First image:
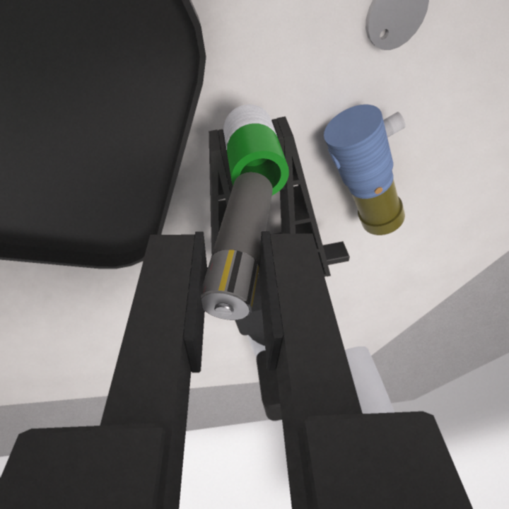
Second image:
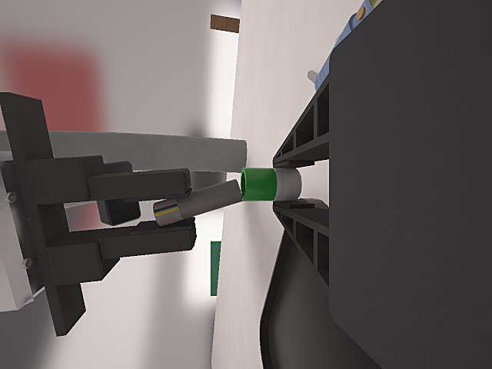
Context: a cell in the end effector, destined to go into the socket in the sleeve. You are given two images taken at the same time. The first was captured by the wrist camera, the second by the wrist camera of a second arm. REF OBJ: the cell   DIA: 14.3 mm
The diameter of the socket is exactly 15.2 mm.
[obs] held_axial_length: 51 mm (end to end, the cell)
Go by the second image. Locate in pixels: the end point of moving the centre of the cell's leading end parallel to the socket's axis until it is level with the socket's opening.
[243, 189]

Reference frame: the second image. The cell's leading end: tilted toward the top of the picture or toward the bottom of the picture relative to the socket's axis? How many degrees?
16° up

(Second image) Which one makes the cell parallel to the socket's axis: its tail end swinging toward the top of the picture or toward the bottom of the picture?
up

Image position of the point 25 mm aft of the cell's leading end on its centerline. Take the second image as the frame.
[199, 202]

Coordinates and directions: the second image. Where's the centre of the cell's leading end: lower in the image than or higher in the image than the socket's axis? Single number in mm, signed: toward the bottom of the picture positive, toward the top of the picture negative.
3.4

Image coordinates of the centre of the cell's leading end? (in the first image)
[253, 188]

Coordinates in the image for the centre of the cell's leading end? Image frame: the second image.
[239, 190]

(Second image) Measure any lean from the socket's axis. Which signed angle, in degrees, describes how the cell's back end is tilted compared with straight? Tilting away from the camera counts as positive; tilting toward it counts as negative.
+4°

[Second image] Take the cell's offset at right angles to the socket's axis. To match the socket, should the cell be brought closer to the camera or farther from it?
Farther

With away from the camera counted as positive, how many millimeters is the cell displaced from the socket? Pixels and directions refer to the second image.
-2.4 mm

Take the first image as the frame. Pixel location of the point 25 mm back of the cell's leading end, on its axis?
[241, 237]

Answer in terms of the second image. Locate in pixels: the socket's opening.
[243, 184]

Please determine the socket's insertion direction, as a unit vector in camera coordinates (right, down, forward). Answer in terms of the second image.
[0.98, 0.00, 0.18]

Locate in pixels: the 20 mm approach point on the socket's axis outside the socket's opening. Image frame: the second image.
[210, 184]

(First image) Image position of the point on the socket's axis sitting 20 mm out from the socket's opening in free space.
[270, 214]

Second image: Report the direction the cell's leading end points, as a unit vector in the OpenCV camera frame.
[0.95, -0.28, 0.12]

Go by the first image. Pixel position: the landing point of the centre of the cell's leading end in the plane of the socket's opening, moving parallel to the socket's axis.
[252, 183]

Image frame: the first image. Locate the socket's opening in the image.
[260, 176]

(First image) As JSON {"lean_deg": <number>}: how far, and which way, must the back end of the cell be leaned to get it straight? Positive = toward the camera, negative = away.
{"lean_deg": -5}

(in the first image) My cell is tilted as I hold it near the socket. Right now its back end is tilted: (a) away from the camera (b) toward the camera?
b

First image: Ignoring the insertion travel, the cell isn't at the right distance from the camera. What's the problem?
It's too far from the camera.

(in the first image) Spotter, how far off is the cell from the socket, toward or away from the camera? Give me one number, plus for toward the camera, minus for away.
-2.2 mm
